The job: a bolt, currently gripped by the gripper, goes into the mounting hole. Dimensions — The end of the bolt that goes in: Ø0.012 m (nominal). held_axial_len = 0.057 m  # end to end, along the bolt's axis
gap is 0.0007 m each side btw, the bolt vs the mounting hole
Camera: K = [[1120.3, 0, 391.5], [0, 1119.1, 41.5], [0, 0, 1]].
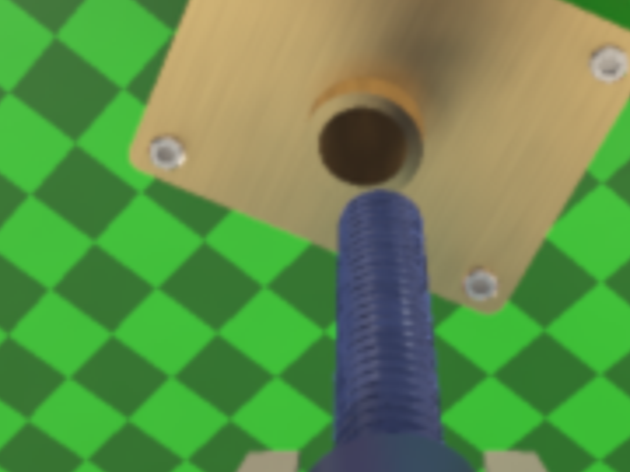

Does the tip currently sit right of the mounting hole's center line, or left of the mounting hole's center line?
Right
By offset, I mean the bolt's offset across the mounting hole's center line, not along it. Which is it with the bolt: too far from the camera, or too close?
Too far from the camera, 4.8 mm.
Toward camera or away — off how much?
4.8 mm away from the camera.
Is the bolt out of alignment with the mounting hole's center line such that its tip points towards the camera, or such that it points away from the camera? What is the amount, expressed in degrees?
Towards, 2 degrees
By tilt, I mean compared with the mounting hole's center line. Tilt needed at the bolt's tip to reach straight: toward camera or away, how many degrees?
Away, 2°
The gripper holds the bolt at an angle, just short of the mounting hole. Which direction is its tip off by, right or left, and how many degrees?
Left, 6 degrees
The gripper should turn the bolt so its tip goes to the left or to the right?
So the tip goes to the right.
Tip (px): (380, 222)
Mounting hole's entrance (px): (362, 147)
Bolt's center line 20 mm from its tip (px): (383, 316)
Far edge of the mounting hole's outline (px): (356, 186)
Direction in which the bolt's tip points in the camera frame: [-0.03, -0.43, 0.90]
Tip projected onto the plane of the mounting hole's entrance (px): (386, 180)
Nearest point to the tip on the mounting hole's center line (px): (354, 187)
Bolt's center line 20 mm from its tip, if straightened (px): (367, 308)
